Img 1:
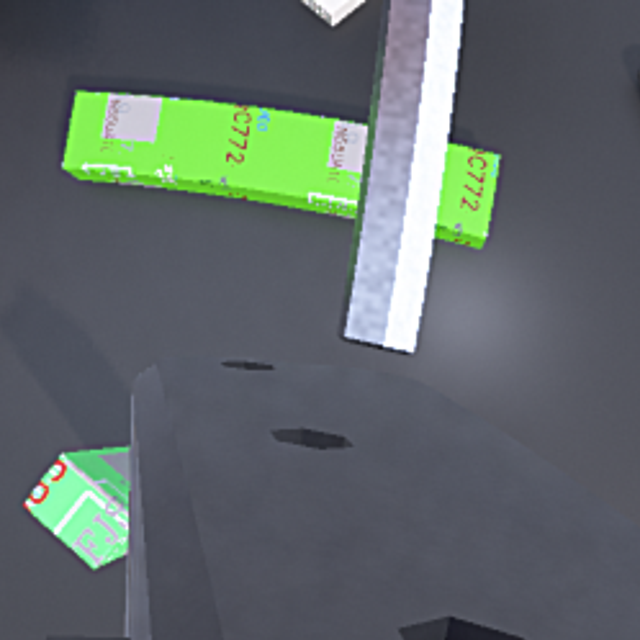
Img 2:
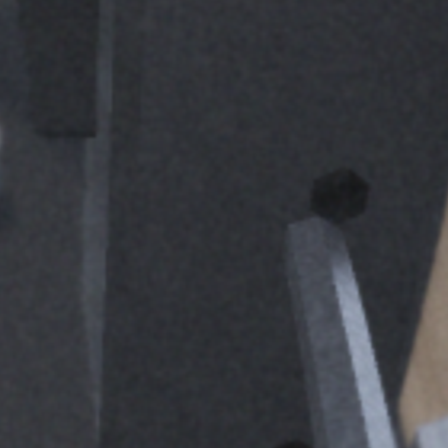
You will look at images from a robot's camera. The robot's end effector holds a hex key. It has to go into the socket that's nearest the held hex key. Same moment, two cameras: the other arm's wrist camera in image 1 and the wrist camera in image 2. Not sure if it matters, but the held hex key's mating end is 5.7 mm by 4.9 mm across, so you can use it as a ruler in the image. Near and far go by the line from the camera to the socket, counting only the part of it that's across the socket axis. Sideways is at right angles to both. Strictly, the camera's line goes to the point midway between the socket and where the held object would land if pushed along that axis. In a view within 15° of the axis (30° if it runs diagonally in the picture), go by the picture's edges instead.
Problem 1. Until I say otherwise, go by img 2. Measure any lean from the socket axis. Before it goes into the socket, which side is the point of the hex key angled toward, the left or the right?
It's angled toward the right.
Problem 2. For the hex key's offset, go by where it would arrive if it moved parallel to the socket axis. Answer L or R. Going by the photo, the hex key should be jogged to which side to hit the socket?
R
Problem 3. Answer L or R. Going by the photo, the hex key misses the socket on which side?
L
